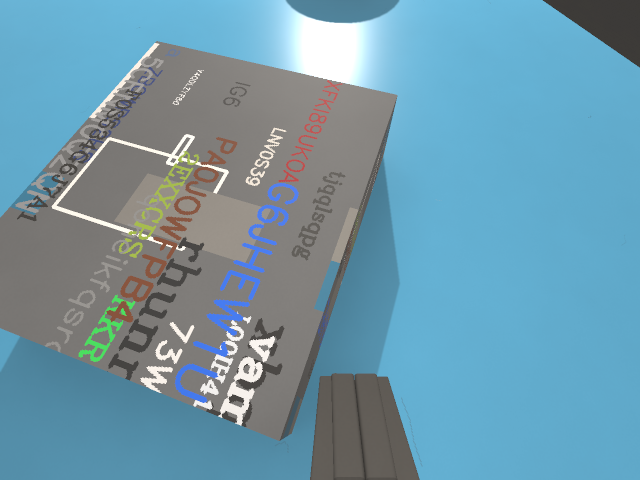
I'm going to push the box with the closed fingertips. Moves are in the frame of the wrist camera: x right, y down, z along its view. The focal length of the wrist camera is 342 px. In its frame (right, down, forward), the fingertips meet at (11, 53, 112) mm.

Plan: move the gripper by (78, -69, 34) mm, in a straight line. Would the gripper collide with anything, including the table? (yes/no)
no

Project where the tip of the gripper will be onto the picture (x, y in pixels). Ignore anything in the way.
(528, 203)
